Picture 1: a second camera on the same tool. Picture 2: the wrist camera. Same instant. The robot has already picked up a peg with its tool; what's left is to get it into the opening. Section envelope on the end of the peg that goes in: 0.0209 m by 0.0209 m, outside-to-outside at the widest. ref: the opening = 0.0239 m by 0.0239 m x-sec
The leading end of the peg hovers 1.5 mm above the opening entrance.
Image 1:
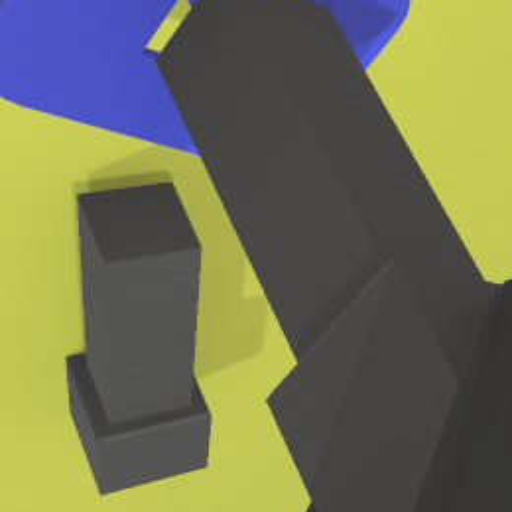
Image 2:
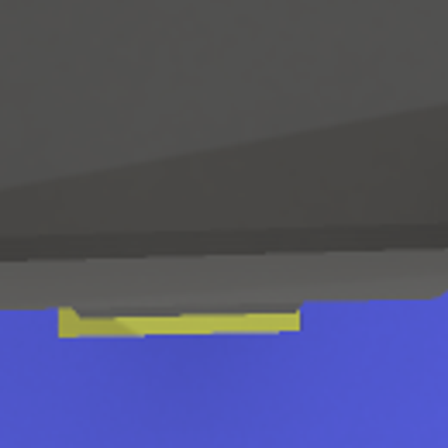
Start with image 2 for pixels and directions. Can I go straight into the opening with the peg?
Yes. It's lined up and straight, so slide it straight in.
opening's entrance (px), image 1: (243, 23)
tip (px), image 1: (244, 34)
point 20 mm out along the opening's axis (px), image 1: (287, 107)
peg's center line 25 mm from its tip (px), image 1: (299, 140)
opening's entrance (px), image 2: (173, 209)
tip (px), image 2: (182, 206)
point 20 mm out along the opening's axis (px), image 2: (170, 180)
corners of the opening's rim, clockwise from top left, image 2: (52, 95), (283, 87), (302, 331), (57, 337)
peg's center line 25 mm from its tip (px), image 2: (180, 166)
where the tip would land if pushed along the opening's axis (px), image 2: (182, 208)
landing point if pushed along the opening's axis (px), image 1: (241, 28)
